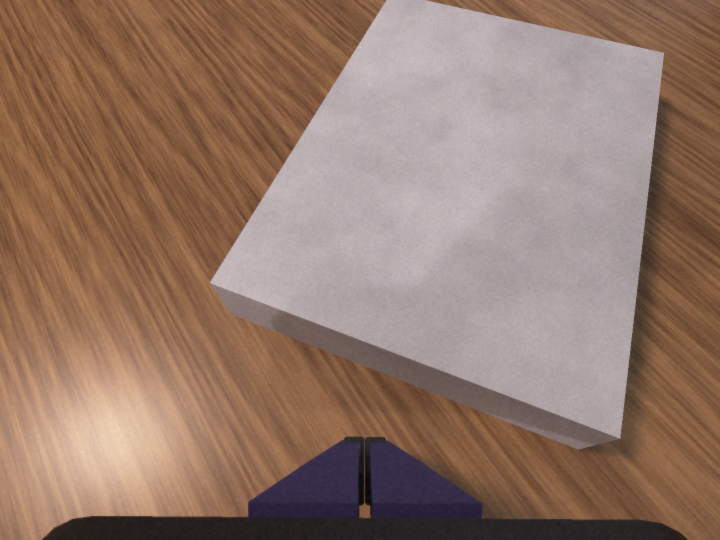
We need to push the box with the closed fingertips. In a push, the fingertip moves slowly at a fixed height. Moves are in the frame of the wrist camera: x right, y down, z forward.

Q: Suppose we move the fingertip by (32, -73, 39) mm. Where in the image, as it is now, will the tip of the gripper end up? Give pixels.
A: (438, 245)

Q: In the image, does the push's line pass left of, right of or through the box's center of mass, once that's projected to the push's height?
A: Through it

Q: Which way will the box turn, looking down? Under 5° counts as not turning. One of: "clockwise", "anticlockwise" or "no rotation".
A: no rotation

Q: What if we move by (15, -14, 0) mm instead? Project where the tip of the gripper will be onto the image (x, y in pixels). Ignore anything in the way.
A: (406, 408)

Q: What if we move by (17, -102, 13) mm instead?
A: (410, 165)
